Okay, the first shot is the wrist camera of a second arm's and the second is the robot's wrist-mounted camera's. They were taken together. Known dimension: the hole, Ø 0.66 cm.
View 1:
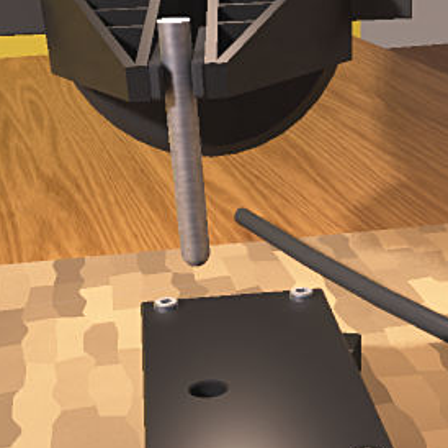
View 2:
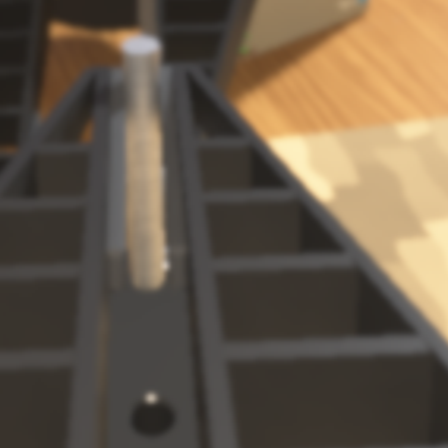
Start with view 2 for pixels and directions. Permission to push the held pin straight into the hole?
Yes. It's lined up and straight, so slide it straight in.
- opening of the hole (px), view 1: [208, 388]
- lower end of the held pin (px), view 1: [196, 265]
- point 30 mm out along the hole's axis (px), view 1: [193, 225]
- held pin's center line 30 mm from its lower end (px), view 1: [178, 78]
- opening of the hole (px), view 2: [151, 416]
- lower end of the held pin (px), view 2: [147, 286]
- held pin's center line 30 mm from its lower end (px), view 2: [142, 100]
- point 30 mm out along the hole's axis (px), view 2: [145, 243]
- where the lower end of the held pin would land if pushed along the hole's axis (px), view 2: [152, 417]
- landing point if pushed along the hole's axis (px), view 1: [207, 388]
